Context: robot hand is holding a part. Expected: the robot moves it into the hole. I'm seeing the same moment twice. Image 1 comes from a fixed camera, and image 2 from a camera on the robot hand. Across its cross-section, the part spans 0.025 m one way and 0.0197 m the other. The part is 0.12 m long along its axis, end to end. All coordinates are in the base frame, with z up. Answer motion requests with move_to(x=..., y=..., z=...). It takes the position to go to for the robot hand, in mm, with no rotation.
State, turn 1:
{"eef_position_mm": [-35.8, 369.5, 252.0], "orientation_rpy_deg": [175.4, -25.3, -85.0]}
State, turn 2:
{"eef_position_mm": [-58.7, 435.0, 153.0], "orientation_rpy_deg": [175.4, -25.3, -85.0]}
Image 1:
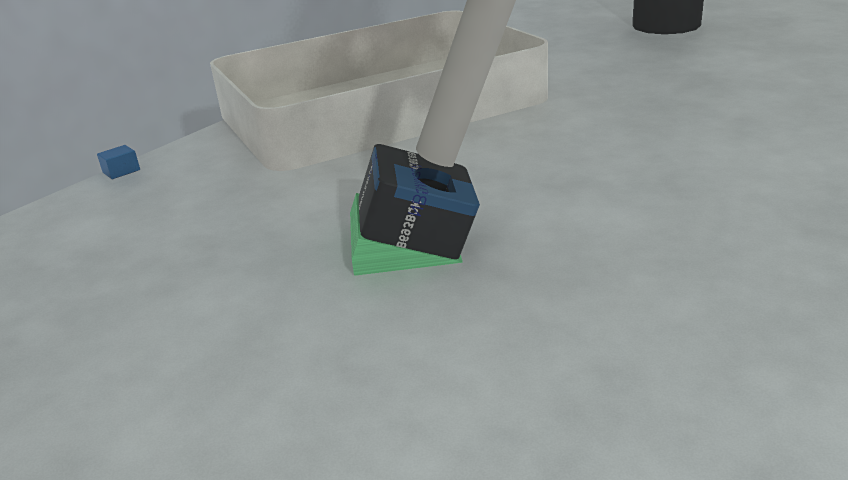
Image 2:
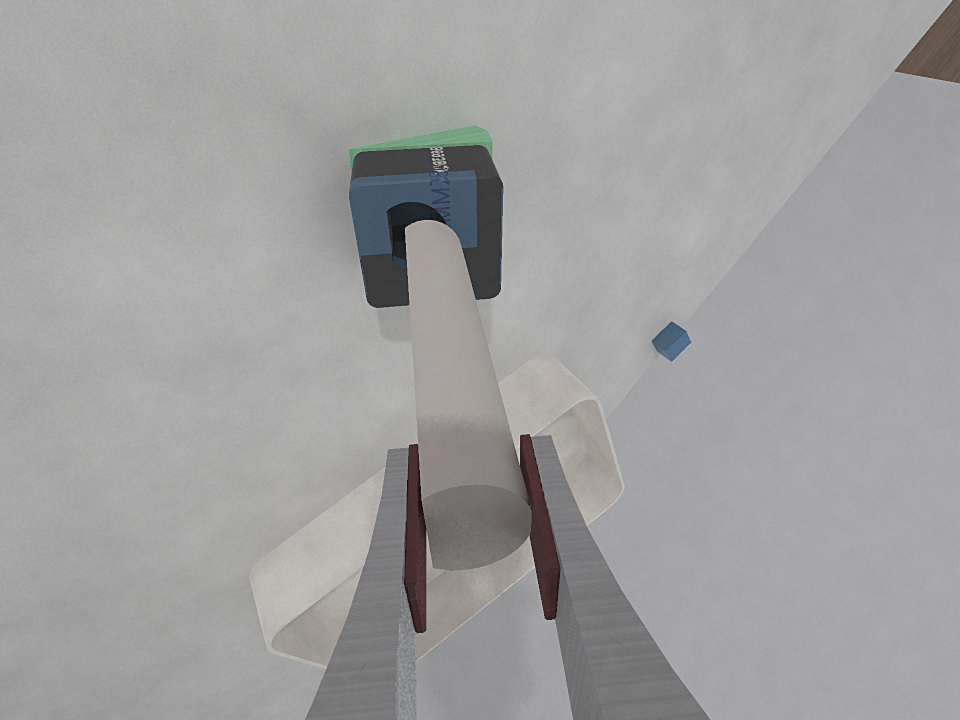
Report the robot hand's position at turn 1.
[-35.8, 369.5, 252.0]

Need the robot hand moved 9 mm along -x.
move_to(x=-67.7, y=435.0, z=153.0)
